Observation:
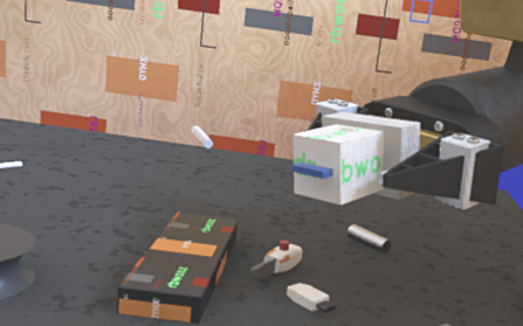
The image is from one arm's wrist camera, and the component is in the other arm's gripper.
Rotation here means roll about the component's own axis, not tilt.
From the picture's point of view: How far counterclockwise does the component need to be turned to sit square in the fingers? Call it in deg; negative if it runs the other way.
-6
